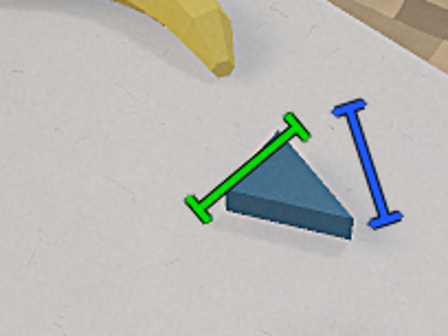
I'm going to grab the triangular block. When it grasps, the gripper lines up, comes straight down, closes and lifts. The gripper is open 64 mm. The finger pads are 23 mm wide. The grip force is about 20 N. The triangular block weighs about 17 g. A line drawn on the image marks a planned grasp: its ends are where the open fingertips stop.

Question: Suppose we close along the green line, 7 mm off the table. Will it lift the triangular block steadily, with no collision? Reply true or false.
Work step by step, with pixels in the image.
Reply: Open fingertips: (198, 209) and (296, 126)
Way in: clear.
The fingers overlap it by 10 mm from their tips.
Width at the pads: 39 mm
Once gripped, the pads press on it head-on.
Weight: about 17 g
Center of mass: (284, 189), 16 mm horizontally from the middle of where it's gripped
The pads can hold that.
Answer: true
